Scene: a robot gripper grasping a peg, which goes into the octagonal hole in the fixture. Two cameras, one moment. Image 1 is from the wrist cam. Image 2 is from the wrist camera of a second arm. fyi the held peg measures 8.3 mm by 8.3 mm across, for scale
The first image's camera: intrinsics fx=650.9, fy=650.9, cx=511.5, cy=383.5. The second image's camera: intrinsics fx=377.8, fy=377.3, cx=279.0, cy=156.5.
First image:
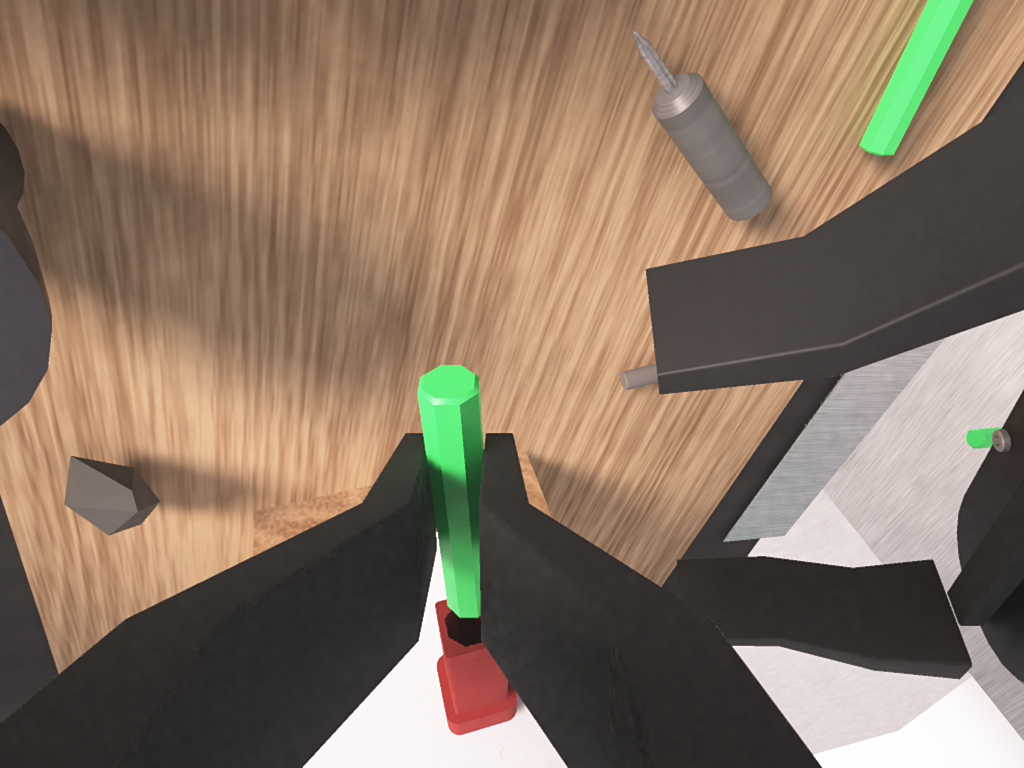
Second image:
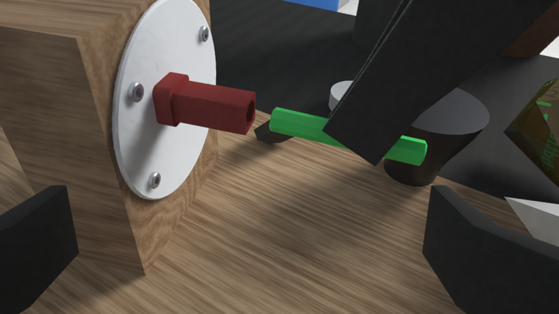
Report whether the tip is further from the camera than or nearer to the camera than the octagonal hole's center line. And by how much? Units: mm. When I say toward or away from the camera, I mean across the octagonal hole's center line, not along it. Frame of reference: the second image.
nearer, 0.4 mm
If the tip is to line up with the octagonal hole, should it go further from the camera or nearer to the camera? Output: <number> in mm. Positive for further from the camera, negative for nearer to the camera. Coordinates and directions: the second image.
0.4
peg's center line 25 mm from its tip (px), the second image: [340, 134]
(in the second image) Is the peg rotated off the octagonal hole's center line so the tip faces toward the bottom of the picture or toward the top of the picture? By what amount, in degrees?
up, 2.3°
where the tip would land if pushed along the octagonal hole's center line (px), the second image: [249, 114]
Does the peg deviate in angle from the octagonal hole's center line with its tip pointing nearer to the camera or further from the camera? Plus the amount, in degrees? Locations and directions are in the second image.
nearer, 1.2°
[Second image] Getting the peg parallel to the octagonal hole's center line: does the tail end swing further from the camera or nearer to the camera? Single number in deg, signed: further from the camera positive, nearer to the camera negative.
-1.2
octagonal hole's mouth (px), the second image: [250, 113]
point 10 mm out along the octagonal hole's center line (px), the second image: [276, 118]
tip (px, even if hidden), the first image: [470, 599]
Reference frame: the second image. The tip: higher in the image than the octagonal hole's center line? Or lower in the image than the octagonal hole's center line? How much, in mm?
lower, 0.3 mm
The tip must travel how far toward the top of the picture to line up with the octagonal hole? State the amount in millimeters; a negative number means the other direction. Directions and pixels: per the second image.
0.3
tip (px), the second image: [272, 118]
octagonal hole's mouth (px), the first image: [470, 621]
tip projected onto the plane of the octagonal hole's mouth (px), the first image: [472, 620]
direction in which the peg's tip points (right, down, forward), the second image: [-0.96, -0.24, 0.14]
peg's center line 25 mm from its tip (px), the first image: [461, 516]
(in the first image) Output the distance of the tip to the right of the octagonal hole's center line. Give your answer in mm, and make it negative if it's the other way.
0.5
